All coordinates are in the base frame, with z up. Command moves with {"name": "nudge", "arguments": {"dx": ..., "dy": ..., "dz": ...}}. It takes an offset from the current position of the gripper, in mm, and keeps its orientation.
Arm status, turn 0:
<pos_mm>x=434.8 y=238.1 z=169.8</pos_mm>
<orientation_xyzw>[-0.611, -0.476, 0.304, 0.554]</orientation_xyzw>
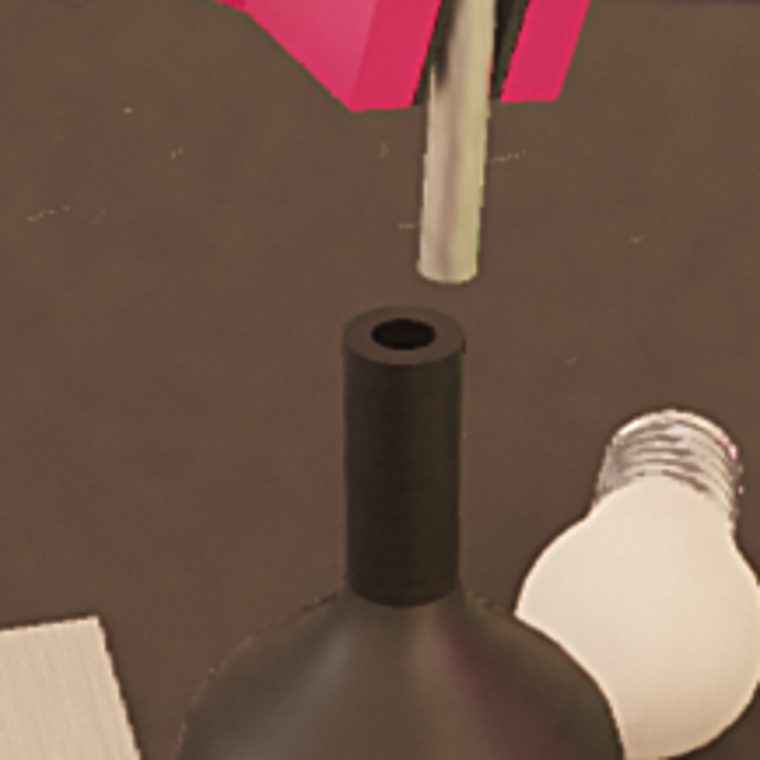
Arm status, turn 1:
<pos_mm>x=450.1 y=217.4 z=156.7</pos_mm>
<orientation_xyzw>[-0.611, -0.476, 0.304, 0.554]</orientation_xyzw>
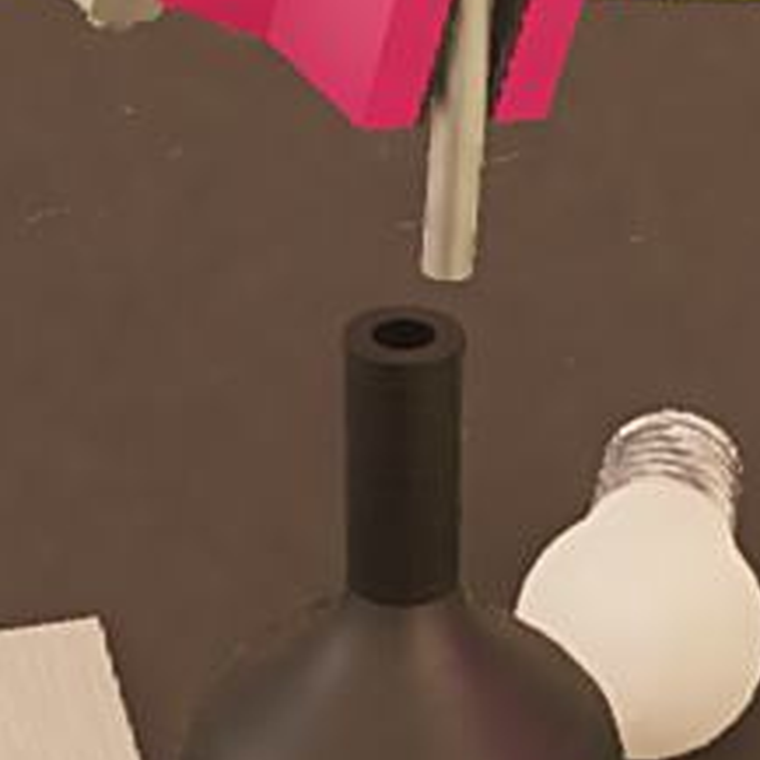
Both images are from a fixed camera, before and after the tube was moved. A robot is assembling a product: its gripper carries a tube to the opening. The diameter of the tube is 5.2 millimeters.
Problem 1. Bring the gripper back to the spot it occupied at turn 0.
{"name": "nudge", "arguments": {"dx": -15.3, "dy": 20.7, "dz": 13.1}}
